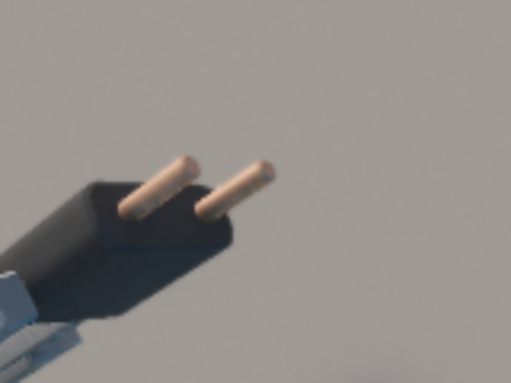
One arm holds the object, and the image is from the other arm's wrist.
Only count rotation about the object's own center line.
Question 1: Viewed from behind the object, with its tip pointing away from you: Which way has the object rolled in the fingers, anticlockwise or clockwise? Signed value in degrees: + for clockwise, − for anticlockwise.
-14

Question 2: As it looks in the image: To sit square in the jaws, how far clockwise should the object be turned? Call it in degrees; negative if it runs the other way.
-14

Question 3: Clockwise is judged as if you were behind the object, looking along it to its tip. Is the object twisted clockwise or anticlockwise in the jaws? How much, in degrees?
anticlockwise, 14°

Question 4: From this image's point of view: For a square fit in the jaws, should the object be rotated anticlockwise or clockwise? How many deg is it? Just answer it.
anticlockwise, 14°
